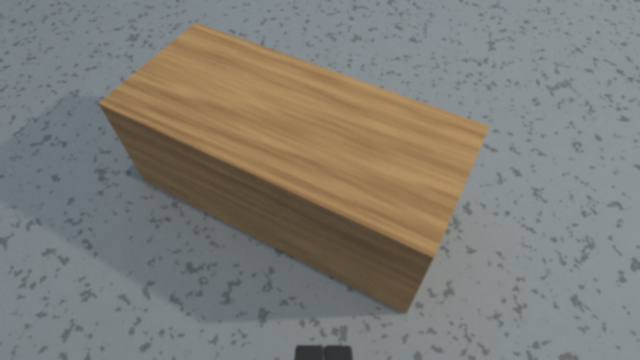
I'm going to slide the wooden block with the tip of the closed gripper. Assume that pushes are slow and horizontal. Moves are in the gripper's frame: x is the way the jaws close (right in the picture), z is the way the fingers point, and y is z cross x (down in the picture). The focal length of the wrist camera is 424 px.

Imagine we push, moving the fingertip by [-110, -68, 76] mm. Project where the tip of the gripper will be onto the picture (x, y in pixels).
[96, 131]

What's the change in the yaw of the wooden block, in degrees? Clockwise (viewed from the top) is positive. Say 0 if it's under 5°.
0
